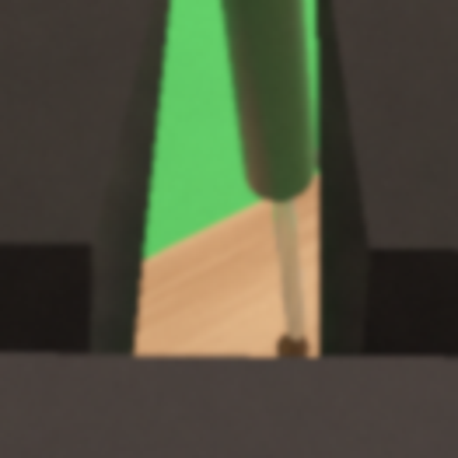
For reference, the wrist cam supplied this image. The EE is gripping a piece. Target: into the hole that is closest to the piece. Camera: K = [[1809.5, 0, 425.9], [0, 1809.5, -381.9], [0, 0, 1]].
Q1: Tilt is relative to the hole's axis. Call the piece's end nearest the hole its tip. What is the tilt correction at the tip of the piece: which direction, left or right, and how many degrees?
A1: Left, 3°
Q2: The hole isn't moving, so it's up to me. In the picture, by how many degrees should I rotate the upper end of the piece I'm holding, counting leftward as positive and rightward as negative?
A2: -3°
